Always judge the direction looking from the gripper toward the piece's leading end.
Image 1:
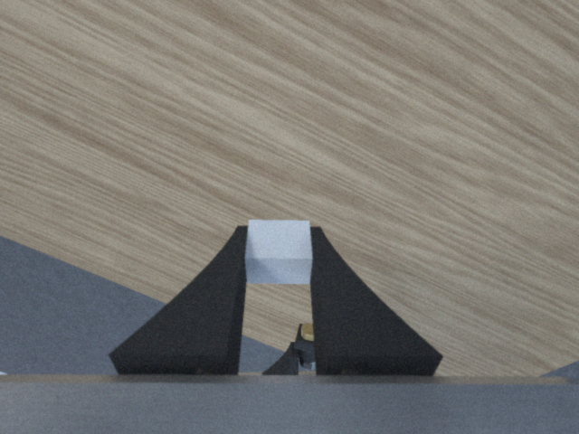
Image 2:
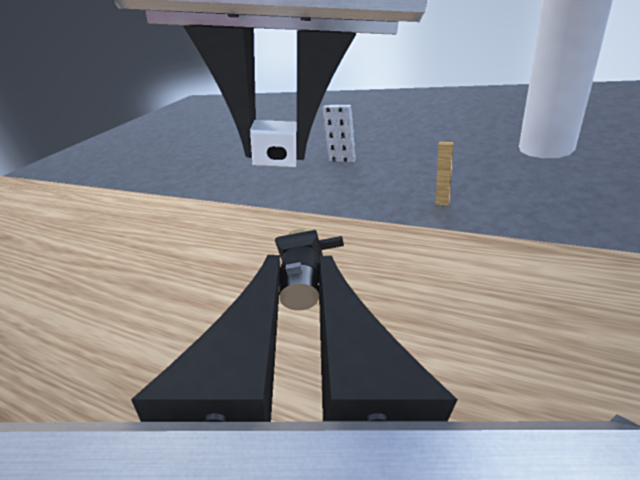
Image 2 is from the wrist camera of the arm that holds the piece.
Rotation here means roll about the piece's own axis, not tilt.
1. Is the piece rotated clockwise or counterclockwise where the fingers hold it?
Counterclockwise
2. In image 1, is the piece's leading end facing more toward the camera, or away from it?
Toward
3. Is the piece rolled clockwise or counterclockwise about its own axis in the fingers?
Counterclockwise
